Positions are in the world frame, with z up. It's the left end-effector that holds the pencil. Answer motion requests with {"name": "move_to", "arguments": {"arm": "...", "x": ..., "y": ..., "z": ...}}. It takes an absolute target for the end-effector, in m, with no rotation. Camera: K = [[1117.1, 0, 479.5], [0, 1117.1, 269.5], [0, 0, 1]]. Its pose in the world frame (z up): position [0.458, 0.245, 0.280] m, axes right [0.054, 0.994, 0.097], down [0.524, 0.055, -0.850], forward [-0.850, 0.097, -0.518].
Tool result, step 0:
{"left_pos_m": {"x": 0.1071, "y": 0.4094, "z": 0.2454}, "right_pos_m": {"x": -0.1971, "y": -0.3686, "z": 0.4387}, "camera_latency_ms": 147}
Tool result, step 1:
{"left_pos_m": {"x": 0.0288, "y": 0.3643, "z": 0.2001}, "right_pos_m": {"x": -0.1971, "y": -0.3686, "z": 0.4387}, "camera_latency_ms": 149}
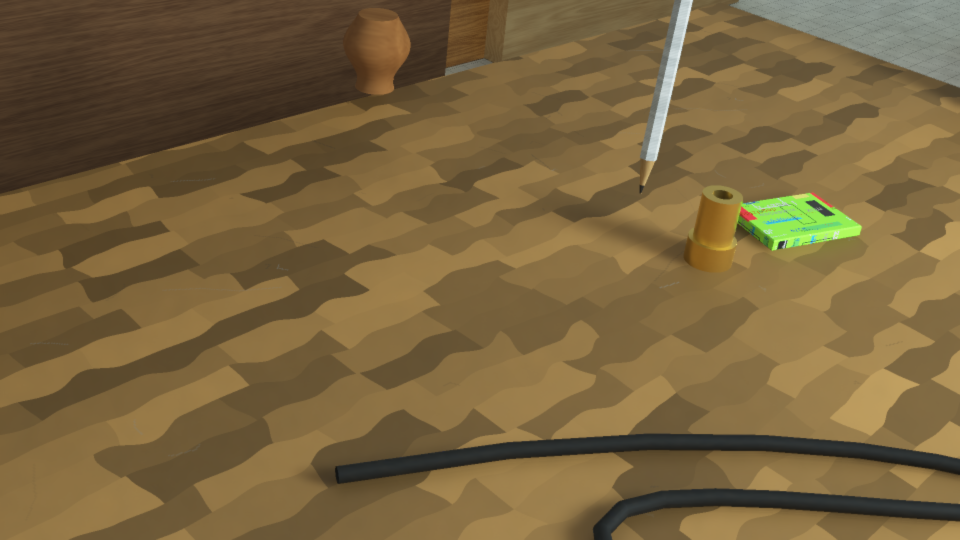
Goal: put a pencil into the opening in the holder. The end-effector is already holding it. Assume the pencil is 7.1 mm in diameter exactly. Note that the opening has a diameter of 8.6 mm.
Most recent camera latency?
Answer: 149 ms
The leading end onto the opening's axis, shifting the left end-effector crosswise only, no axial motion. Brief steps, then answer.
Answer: Now at {"x": 0.0288, "y": 0.3643, "z": 0.2001}
Move by {"x": -0.0085, "y": 0.0377, "z": 0.0000}
x: 0.0288 - 0.0085 = 0.0203
y: 0.3643 + 0.0377 = 0.4020
z: 0.2001 + 0.0000 = 0.2001
=> {"name": "move_to", "arguments": {"arm": "left", "x": 0.0203, "y": 0.4020, "z": 0.2001}}
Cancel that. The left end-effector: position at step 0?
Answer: {"x": 0.1071, "y": 0.4094, "z": 0.2454}
